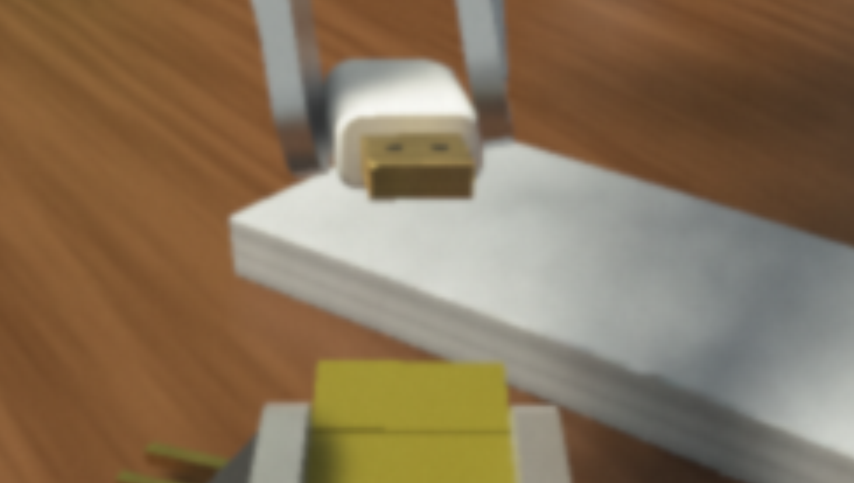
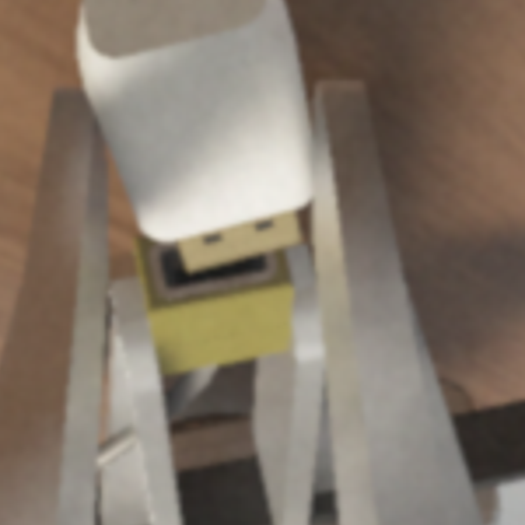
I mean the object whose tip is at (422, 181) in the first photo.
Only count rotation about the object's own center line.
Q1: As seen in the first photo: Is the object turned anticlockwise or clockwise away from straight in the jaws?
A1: Clockwise
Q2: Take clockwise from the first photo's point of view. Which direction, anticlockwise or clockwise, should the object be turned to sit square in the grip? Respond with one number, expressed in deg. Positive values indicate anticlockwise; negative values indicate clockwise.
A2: 11
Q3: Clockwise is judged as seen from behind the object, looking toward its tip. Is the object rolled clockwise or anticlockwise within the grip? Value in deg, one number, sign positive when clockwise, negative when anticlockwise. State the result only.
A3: -11
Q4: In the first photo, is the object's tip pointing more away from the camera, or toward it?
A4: Toward
